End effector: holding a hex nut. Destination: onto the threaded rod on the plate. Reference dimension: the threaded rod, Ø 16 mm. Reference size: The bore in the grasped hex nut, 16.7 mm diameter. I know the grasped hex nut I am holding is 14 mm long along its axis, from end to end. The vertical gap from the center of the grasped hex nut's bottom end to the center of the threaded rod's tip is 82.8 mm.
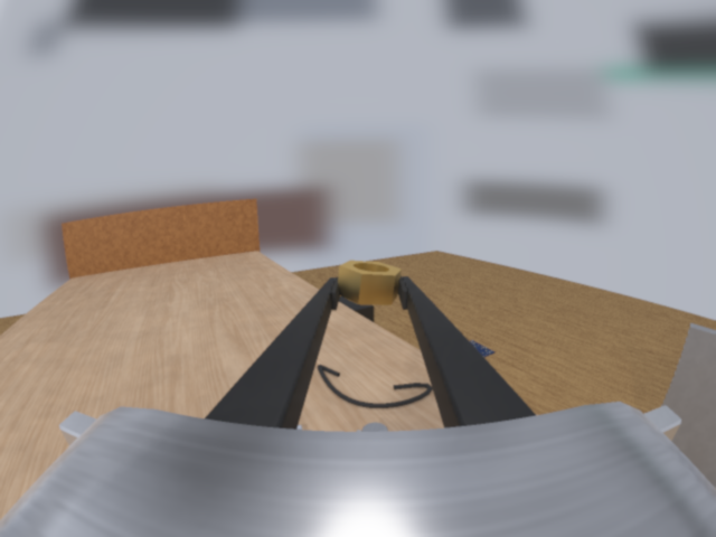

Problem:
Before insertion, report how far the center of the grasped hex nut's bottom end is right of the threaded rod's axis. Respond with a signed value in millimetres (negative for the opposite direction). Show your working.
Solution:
Bottom at (367, 295), threaded rod at (374, 430)
Gap along the axis ≈ 82.8 mm
Pushed straight on, it lands at (369, 429)
Its miss has a component of 5.7 px left
Scale that way ≈ 1.73 px/mm
Offset = 5.7 / 1.73 = 3.3 mm
Answer: -3.3

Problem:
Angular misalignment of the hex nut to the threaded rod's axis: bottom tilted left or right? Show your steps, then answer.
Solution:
Bottom at (367, 295)
10 mm back along its center line: (370, 274)
If it were straight, that would be at (367, 274)
The difference has a component of 2.9 px right
At about 2.18 px/mm, that's 2.9 / 2.18 = 1.3 mm
Its upper end leans asin(1.3 / 10) = 7° that way, so its bottom points left
Answer: Left

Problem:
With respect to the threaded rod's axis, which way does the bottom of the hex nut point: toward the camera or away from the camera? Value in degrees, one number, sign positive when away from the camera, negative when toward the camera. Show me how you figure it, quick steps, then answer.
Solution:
If it were straight, the hex nut would be seen about 72° from end-on
It's seen about 72° from end-on
Its upper end leans 72 - 72 = 0°
Answer: 0

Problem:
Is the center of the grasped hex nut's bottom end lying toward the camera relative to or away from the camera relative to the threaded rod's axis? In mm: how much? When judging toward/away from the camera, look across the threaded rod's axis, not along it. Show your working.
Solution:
Bottom at (367, 295), threaded rod at (374, 430)
Gap along the axis ≈ 82.8 mm
Pushed straight on, it lands at (369, 429)
Its miss has a component of 0.5 px away from the camera
Scale that way ≈ 1.13 px/mm
Offset = 0.5 / 1.13 = 0.4 mm
Answer: 0.4 mm away
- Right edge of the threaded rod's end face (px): (387, 430)
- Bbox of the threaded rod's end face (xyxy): [362, 422, 387, 438]
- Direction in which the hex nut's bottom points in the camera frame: [-0.11, 0.97, 0.23]
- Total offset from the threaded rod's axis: 3.3 mm
